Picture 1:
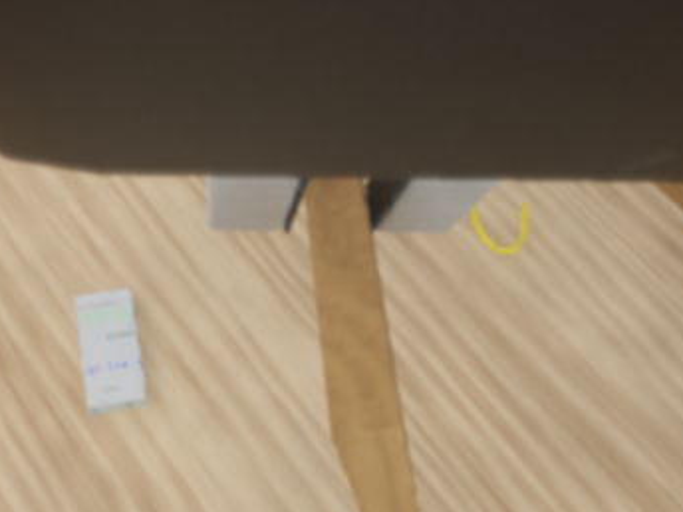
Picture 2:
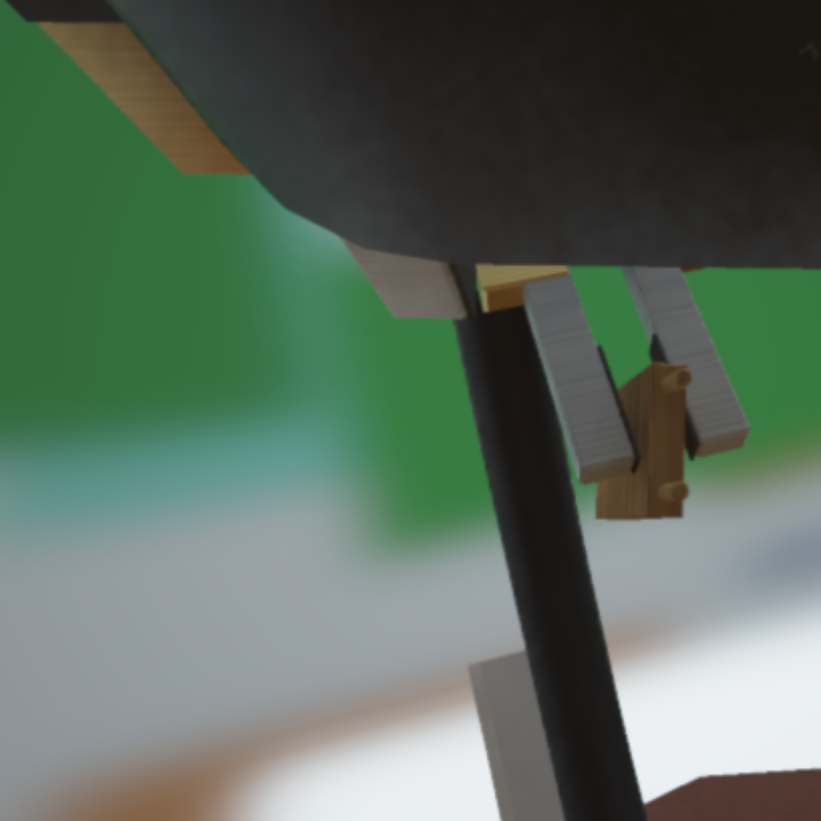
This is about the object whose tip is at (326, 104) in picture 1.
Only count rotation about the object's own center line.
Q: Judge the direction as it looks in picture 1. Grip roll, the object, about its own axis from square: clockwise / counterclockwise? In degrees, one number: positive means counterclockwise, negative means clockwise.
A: 17
